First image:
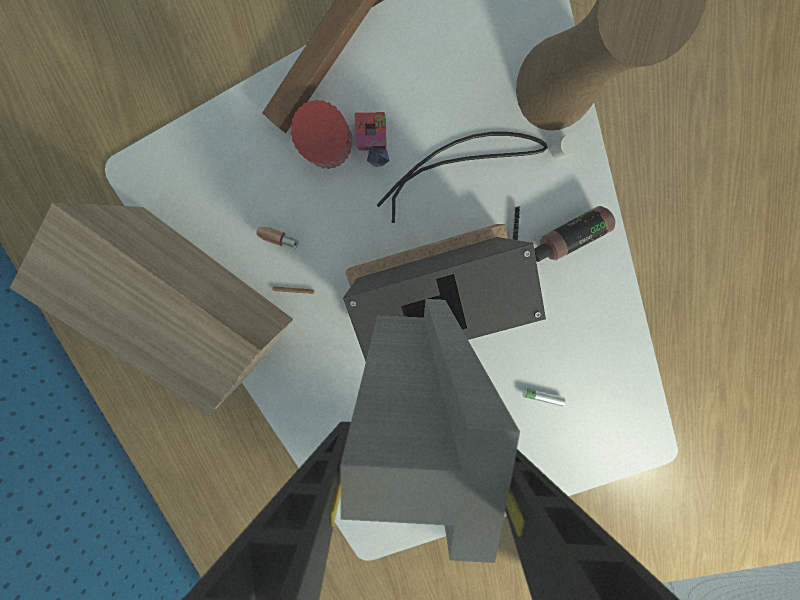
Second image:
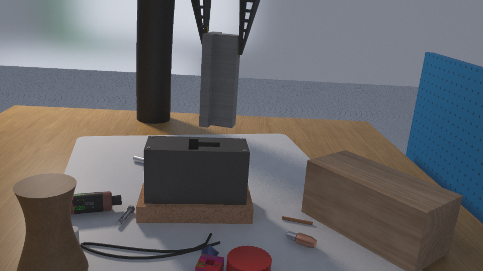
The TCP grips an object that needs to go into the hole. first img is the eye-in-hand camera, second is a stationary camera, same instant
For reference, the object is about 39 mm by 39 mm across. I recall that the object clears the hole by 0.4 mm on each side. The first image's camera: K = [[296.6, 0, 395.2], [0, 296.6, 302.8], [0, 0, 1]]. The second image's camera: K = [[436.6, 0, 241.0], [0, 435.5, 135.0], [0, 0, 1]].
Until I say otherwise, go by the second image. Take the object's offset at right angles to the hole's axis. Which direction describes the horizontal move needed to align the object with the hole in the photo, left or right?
Left
